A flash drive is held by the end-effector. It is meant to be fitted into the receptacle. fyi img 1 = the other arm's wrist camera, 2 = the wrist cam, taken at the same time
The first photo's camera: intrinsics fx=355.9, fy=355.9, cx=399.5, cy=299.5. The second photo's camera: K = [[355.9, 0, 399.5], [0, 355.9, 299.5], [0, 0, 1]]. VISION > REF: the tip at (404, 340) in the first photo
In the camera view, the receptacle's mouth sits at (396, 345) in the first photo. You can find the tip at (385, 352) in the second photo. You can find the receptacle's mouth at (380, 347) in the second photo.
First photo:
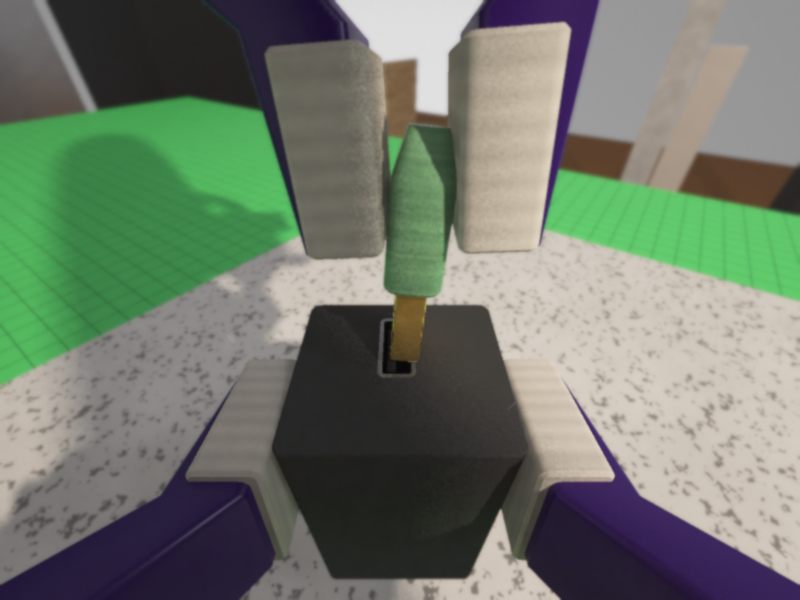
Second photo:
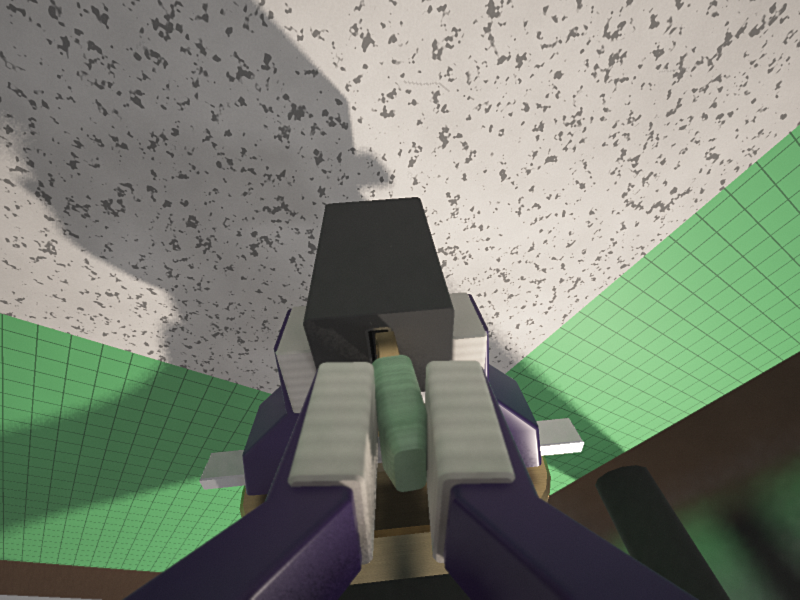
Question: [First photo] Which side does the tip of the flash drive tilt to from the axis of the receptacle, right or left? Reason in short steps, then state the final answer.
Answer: Tip at (404, 340)
30 mm back along its center line: (425, 150)
If it were straight, that would be at (406, 160)
The difference has a component of 21.0 px right
At about 8.09 px/mm, that's 21.0 / 8.09 = 2.6 mm
Its back end leans asin(2.6 / 30) = 5° that way, so its tip points left
Answer: Left
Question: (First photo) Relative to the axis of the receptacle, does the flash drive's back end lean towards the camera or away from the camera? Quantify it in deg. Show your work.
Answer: If it were straight, the flash drive would be seen about 44° from end-on
It's seen about 56° from end-on
Its back end leans 56 - 44 = 12° away from the camera, so its tip points towards the camera
Answer: Away, 12°
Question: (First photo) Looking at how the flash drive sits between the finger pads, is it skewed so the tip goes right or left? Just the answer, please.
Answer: Left
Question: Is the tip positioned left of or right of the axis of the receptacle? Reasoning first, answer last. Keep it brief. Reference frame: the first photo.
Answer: Tip at (404, 340), receptacle at (396, 345)
Gap along the axis ≈ 1.6 mm
Pushed straight in, it lands at (404, 346)
Its miss has a component of 7.4 px right
Scale that way ≈ 5.78 px/mm
Offset = 7.4 / 5.78 = 1.3 mm
Answer: Right
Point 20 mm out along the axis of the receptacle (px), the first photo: (396, 245)
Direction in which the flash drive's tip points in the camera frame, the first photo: [-0.09, 0.89, 0.46]
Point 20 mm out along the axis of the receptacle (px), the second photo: (384, 421)
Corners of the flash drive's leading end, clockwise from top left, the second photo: (374, 332), (393, 330), (396, 371), (378, 373)
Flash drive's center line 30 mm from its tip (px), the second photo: (407, 455)
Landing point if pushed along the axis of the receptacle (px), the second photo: (385, 348)
